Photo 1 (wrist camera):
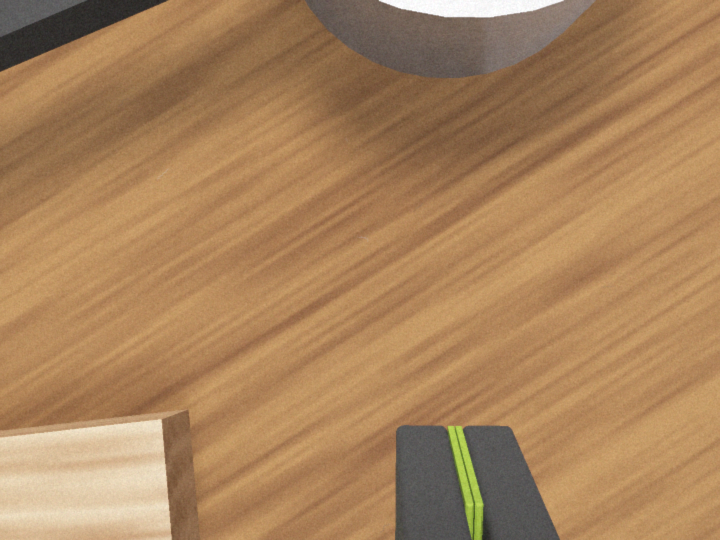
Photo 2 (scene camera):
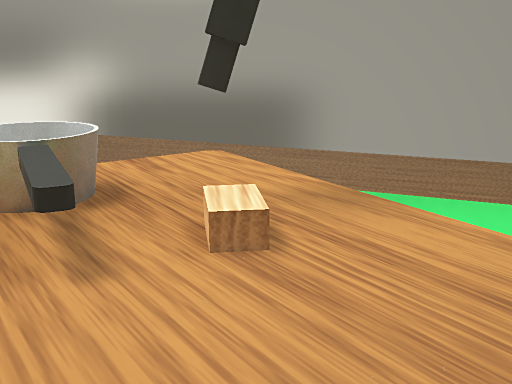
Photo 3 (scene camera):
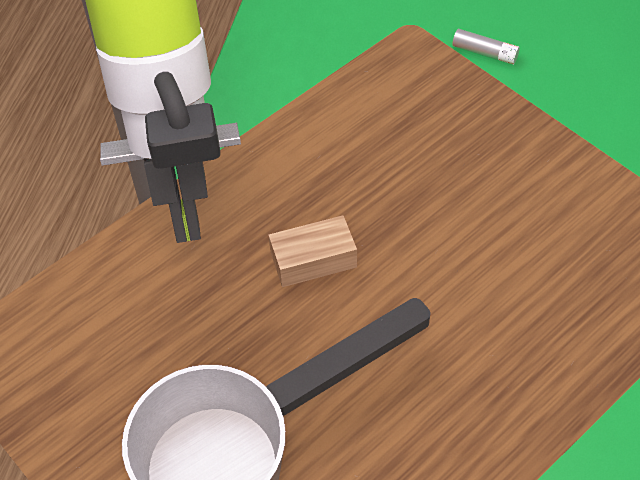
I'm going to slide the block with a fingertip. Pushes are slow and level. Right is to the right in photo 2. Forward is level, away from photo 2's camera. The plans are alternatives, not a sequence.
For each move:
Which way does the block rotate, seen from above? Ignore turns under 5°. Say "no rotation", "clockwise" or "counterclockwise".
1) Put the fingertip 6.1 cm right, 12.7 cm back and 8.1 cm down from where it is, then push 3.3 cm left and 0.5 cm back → clockwise
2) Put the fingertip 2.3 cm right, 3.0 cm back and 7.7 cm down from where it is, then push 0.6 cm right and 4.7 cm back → clockwise
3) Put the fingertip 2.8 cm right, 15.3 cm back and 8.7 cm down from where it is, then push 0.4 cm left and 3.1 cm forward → no rotation
